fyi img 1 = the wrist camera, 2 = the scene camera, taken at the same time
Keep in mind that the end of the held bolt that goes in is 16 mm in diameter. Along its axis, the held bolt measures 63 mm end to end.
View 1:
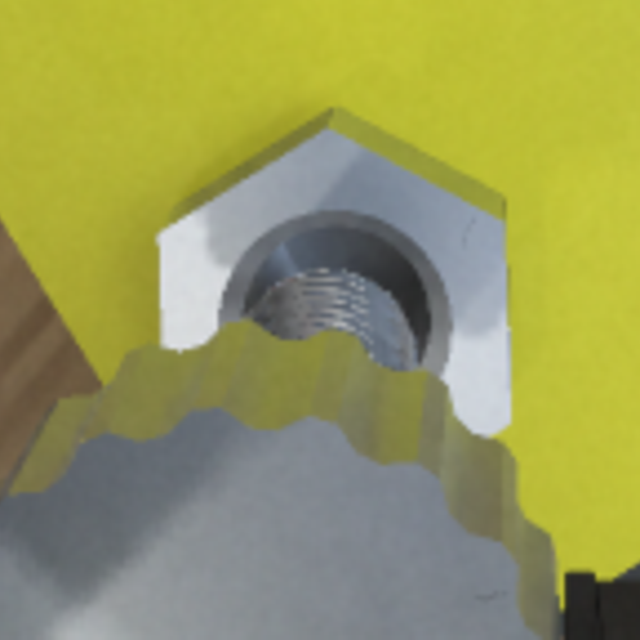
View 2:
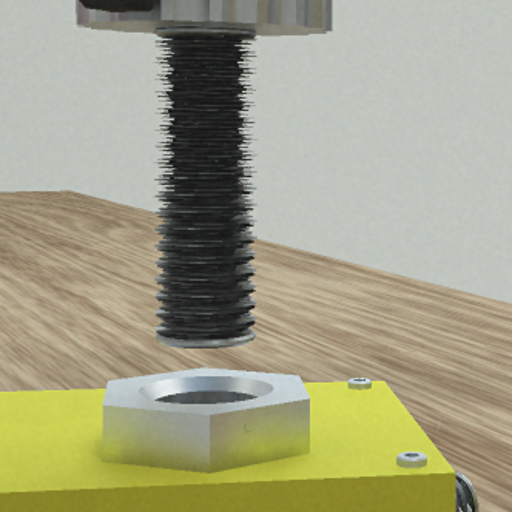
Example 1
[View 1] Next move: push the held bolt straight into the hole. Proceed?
Yes. It's lined up and straight, so guide it straight in.
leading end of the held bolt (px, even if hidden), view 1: (326, 358)
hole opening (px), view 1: (334, 328)
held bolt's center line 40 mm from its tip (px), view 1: (275, 568)
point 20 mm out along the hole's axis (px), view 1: (314, 413)
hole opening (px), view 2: (206, 389)
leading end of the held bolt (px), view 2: (206, 340)
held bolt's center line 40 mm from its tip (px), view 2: (206, 81)
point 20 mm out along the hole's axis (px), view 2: (206, 261)
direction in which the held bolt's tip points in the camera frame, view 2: [-0.01, 1.00, 0.08]
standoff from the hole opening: 7.7 mm
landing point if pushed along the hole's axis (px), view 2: (206, 389)
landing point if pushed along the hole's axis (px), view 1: (334, 328)
